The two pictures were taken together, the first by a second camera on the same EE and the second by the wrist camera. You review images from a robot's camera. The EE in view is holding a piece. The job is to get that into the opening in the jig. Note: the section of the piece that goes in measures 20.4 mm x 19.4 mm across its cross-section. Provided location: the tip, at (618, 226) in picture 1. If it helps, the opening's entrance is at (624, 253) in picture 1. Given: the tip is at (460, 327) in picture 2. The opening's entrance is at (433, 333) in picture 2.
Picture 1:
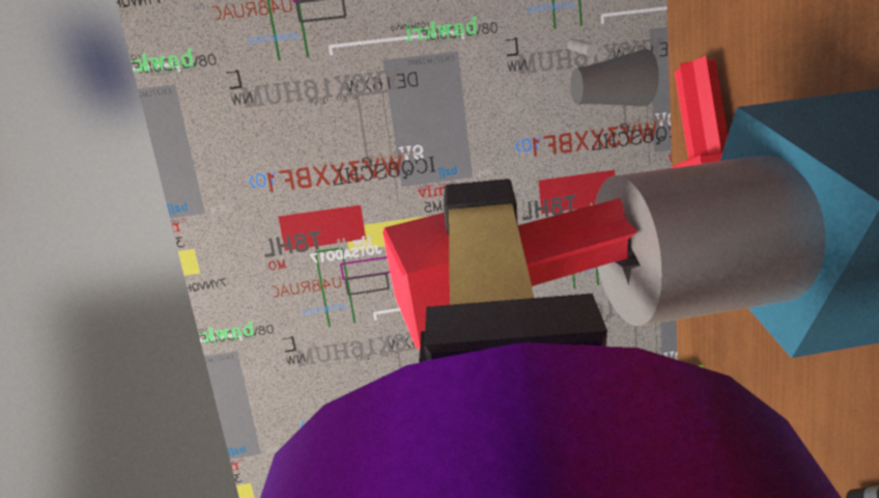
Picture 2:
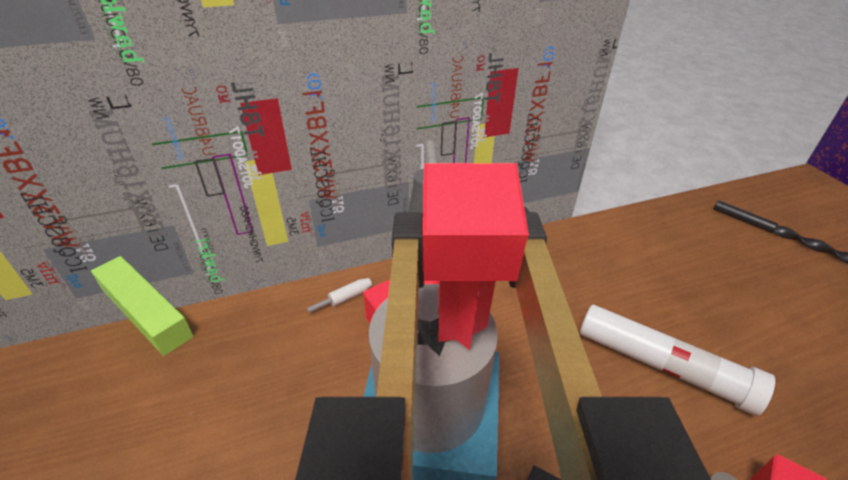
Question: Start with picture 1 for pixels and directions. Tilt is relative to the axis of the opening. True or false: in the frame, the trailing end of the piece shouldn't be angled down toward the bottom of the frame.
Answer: True
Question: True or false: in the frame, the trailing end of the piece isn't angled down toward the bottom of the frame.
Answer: False
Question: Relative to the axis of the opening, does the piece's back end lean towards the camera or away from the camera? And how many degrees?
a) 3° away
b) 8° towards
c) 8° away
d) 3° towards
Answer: b
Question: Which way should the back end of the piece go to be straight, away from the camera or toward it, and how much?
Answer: Away from the camera, 8 degrees.
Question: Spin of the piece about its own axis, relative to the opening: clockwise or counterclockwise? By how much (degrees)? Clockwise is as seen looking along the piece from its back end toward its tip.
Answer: counterclockwise, 7°
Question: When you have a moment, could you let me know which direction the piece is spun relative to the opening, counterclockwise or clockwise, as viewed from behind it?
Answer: Counterclockwise
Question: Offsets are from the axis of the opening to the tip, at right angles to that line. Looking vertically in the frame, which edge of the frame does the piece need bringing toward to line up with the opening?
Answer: The bottom edge
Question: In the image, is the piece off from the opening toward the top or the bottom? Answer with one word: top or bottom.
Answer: top
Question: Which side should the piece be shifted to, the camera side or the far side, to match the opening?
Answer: The far side, 5.0 mm.
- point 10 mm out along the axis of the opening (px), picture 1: (596, 257)
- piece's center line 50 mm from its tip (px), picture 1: (477, 266)
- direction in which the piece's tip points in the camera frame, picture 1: [0.94, -0.25, 0.22]
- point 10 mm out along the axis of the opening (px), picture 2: (434, 317)
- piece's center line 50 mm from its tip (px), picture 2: (467, 250)
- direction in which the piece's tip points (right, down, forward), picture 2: [0.00, 0.63, 0.78]
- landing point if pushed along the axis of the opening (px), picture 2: (459, 332)
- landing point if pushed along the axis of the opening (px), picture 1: (626, 225)
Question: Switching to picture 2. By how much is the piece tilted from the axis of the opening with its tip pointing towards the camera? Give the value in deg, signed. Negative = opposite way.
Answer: -10
